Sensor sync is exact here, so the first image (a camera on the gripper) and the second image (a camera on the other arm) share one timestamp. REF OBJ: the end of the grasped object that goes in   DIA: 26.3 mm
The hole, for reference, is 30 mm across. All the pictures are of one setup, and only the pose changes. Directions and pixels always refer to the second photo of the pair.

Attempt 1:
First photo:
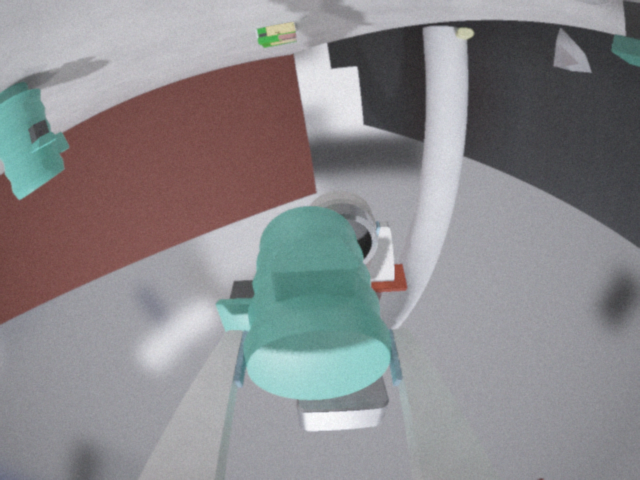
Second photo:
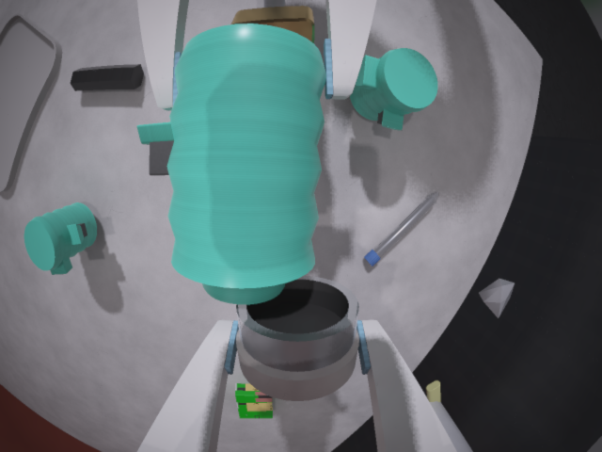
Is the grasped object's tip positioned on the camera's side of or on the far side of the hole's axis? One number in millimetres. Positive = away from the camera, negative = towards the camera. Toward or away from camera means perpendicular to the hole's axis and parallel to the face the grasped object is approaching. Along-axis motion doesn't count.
+8.4
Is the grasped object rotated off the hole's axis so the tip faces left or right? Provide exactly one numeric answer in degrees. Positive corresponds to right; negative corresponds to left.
-3
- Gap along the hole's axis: 2.2 mm

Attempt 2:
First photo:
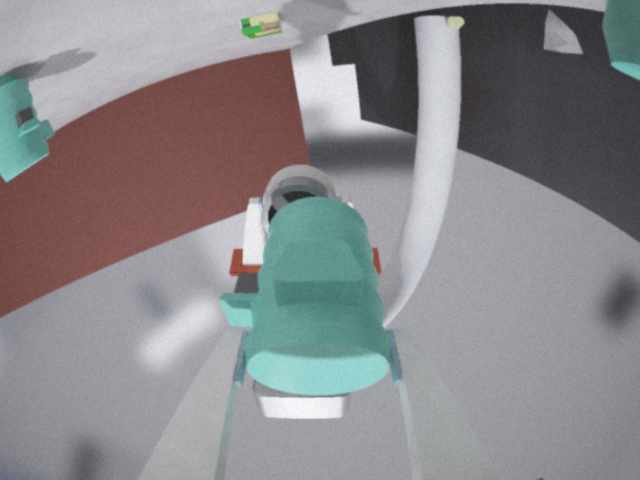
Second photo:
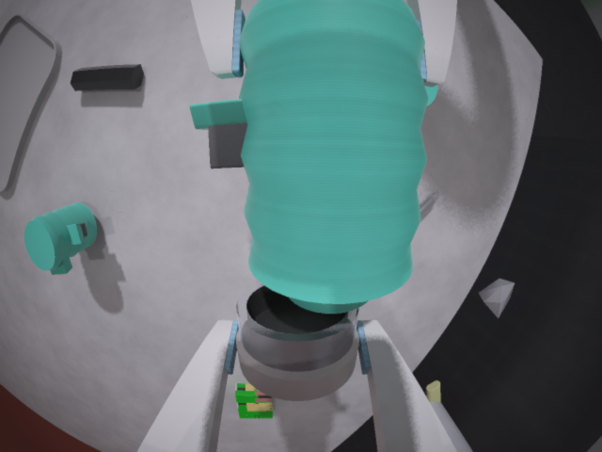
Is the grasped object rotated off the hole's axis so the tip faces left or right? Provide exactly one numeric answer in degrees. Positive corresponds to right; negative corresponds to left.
0
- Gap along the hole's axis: 5.6 mm

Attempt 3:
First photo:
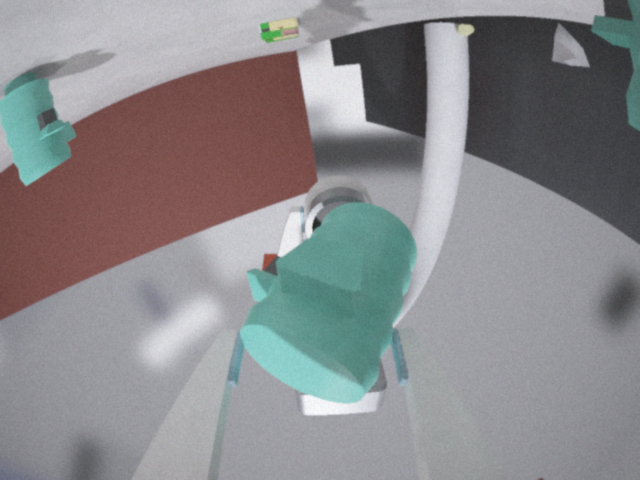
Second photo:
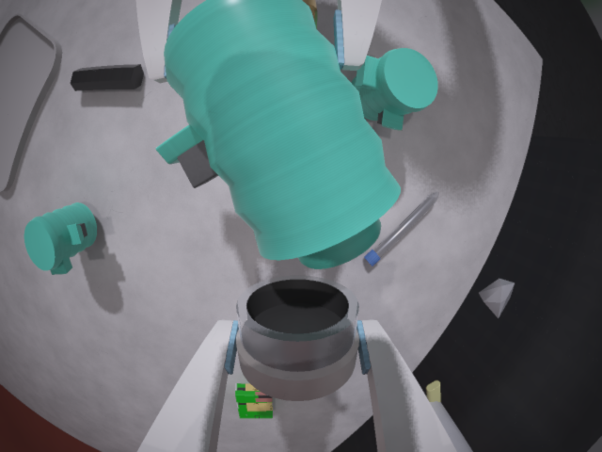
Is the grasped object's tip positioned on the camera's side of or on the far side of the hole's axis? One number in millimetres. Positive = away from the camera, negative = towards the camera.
+7.5
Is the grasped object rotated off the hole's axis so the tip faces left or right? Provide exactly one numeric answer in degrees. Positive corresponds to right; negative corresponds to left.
+26
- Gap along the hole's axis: 16.1 mm

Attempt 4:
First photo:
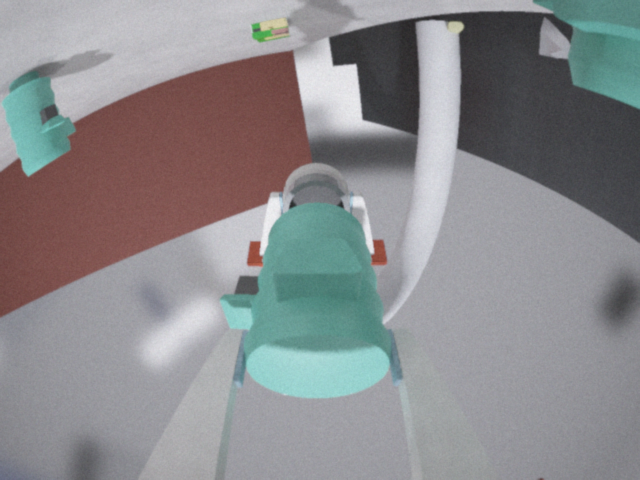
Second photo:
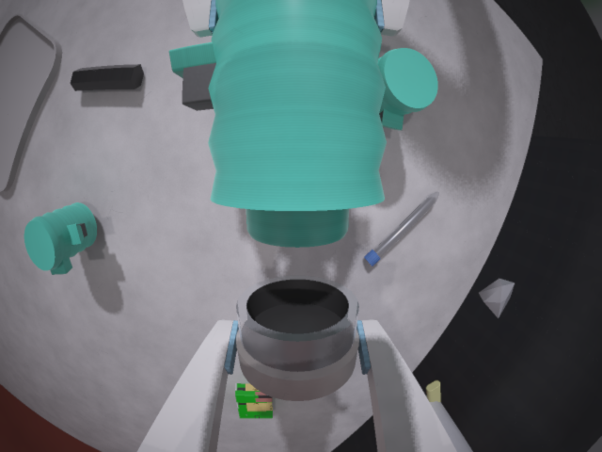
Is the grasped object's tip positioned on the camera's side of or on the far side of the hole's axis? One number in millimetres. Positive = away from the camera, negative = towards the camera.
0.0
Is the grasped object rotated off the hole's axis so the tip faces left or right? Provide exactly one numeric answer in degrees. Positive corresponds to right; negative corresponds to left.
0
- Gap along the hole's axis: 21.6 mm

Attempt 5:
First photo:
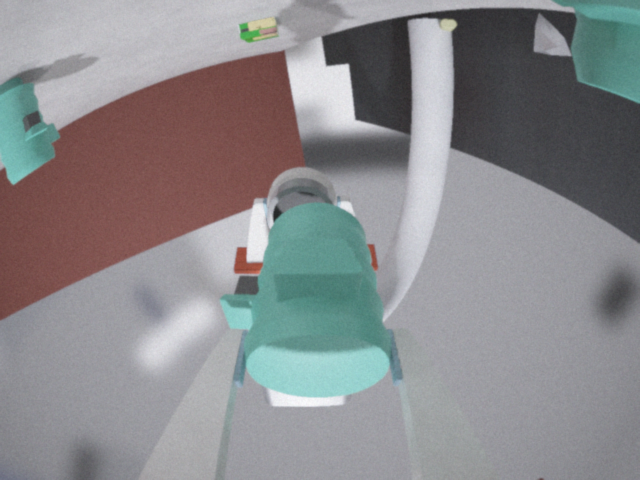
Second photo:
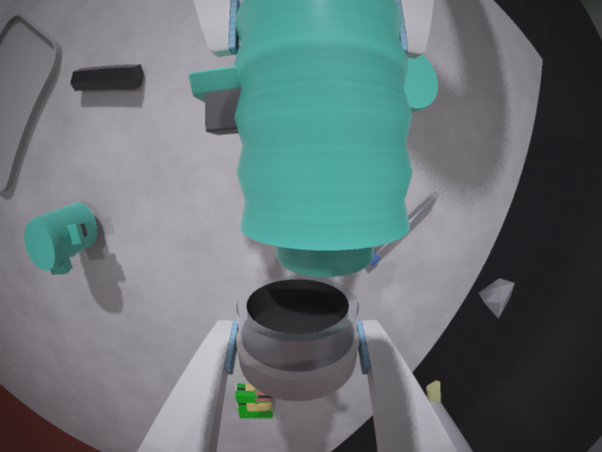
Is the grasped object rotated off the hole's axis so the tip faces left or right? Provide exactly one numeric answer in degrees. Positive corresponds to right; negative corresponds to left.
+1
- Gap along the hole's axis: 14.5 mm

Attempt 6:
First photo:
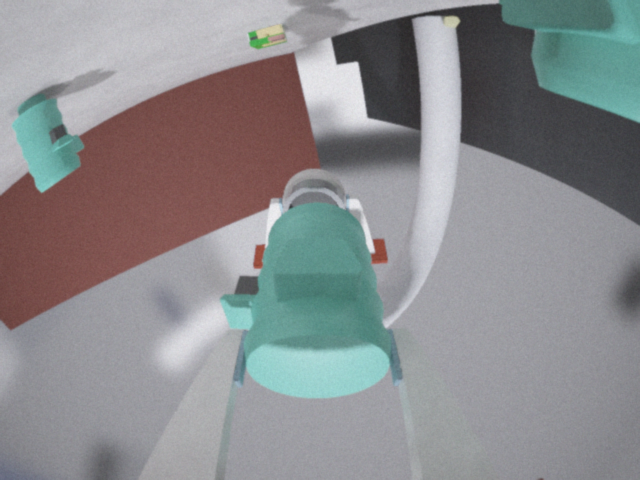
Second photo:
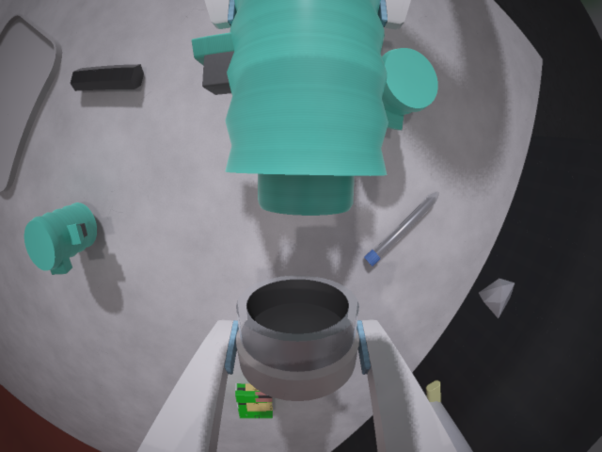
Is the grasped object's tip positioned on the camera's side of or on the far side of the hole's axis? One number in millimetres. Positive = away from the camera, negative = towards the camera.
+5.7
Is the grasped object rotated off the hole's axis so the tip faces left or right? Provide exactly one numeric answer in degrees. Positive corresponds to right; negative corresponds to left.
-1
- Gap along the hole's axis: 27.3 mm
